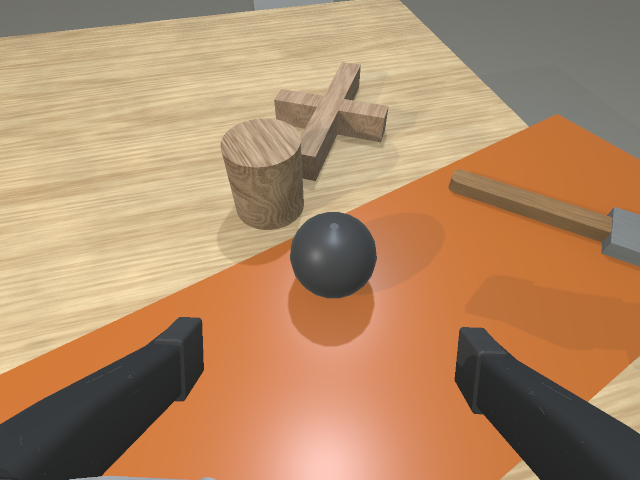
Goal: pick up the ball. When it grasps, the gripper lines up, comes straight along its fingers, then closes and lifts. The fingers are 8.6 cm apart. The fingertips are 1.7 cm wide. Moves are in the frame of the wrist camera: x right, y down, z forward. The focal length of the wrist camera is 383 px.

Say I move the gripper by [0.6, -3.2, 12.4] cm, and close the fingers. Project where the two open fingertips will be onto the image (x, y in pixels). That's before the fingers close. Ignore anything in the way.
[269, 246] and [398, 249]

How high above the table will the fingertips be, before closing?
3.5 cm

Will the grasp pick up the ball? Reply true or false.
true
